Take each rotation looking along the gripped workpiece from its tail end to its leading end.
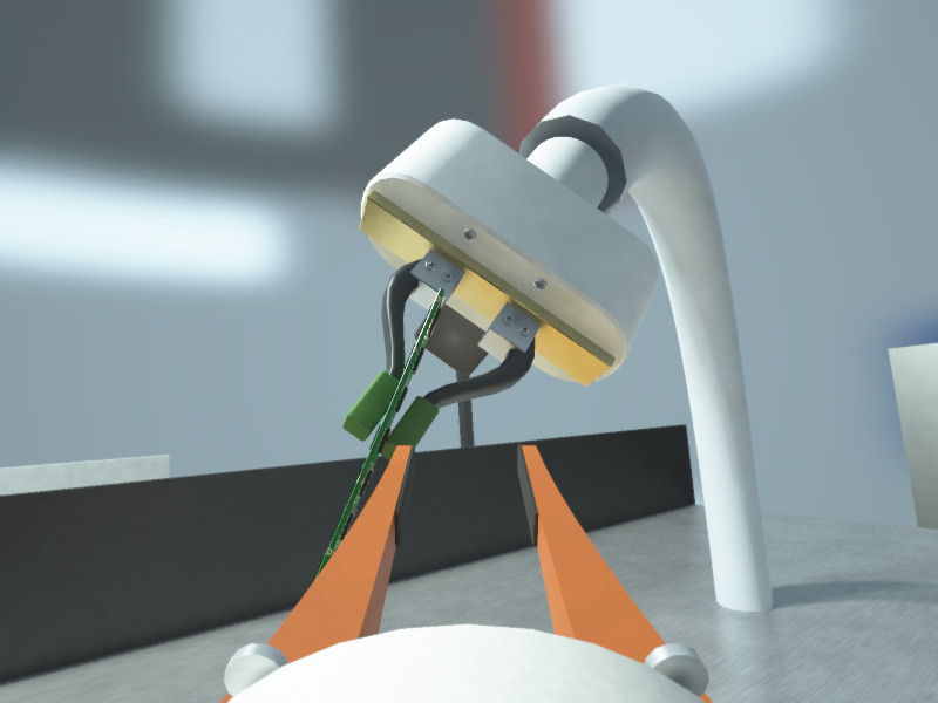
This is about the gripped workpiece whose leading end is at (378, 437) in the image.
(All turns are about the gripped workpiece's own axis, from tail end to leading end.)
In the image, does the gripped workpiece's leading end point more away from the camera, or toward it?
Toward

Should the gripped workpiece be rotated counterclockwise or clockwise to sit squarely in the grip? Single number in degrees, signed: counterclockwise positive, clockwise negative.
12

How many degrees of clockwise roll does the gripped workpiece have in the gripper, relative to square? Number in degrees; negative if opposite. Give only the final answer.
12
